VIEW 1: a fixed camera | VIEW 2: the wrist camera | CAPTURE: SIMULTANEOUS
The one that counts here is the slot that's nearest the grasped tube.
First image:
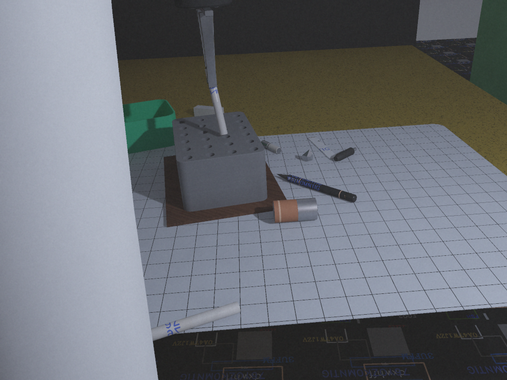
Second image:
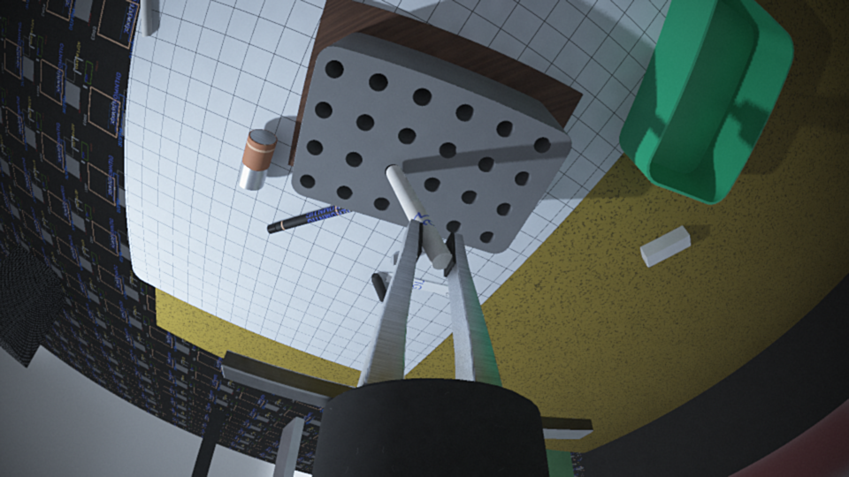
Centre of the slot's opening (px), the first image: (225, 136)
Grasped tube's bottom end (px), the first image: (224, 134)
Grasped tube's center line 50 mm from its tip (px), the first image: (215, 96)
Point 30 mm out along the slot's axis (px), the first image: (223, 114)
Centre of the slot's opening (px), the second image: (393, 172)
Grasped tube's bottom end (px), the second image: (393, 171)
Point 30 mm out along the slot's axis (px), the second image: (388, 196)
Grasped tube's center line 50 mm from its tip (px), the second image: (417, 216)
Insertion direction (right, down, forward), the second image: [0.02, -0.63, 0.77]
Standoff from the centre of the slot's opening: 3.2 mm
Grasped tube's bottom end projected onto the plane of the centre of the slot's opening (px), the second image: (394, 169)
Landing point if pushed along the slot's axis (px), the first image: (224, 136)

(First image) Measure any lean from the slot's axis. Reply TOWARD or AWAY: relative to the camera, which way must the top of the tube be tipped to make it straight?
TOWARD

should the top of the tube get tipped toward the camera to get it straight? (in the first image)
yes

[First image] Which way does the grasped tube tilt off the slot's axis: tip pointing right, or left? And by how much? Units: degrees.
Right, 8°

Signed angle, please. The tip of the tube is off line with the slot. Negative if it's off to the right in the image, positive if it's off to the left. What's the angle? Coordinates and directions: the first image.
-8°
